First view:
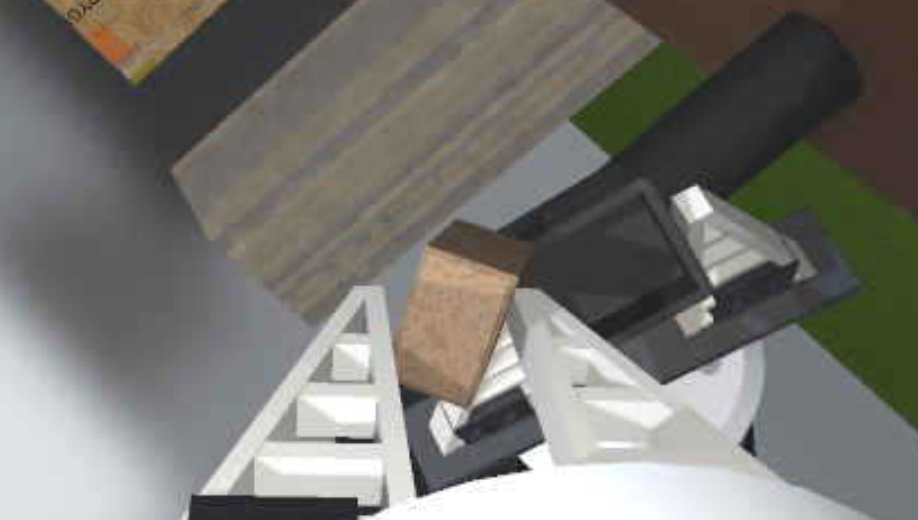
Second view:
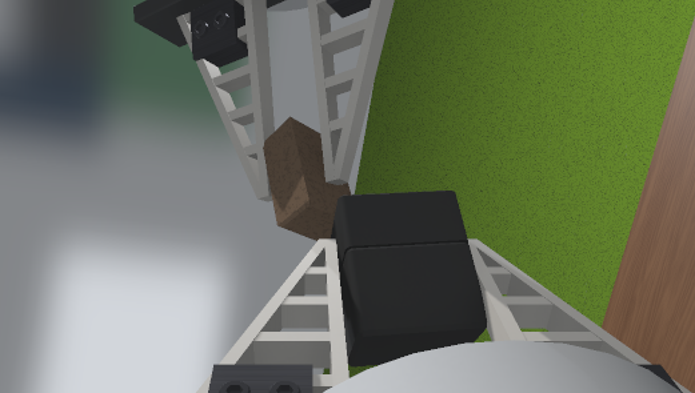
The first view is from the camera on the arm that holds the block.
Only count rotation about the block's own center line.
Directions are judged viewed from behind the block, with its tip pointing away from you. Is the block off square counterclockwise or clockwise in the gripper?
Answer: clockwise
